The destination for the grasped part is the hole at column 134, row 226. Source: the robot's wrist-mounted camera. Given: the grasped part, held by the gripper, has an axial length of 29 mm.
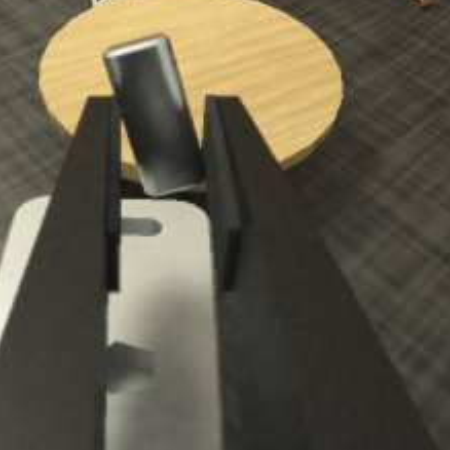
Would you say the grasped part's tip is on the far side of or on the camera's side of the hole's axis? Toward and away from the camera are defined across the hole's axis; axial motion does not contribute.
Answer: Camera's side
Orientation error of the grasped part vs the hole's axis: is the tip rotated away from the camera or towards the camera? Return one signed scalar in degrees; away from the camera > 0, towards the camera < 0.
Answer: -11
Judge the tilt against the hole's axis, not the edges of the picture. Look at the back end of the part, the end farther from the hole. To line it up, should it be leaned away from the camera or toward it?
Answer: Toward it
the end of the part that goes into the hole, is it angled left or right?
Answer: right
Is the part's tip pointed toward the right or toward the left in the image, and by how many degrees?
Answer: Toward the right, 17°
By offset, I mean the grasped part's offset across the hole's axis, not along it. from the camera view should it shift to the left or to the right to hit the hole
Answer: to the left
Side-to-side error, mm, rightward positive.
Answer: 8.6 mm
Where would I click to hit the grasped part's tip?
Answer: [177, 185]
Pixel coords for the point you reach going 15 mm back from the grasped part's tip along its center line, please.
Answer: [155, 114]
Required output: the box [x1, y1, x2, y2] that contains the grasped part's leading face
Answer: [150, 176, 204, 195]
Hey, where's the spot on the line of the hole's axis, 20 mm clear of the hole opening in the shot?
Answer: [135, 153]
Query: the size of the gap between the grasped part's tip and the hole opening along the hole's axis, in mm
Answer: 22.8
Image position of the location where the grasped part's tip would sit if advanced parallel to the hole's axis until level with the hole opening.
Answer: [172, 271]
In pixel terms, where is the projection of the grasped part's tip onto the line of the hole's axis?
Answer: [135, 142]
